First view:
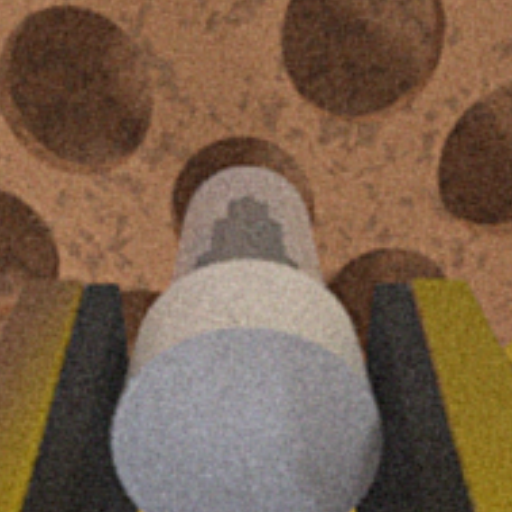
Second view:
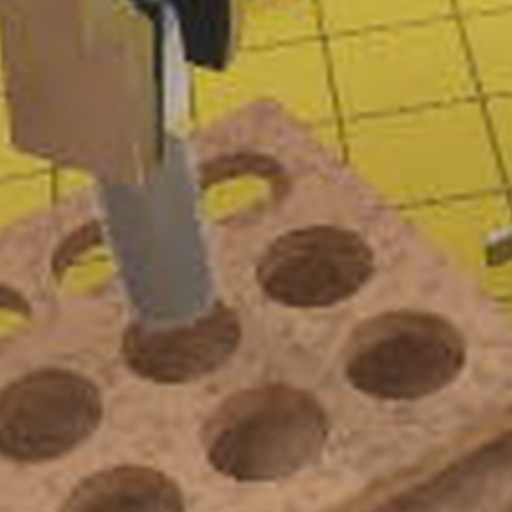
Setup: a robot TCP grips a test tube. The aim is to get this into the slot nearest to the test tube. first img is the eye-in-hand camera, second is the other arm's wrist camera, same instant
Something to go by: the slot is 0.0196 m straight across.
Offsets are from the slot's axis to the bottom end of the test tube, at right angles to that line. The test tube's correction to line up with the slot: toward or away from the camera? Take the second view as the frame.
Toward
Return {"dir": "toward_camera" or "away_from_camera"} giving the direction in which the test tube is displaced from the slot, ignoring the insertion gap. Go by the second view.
{"dir": "away_from_camera"}
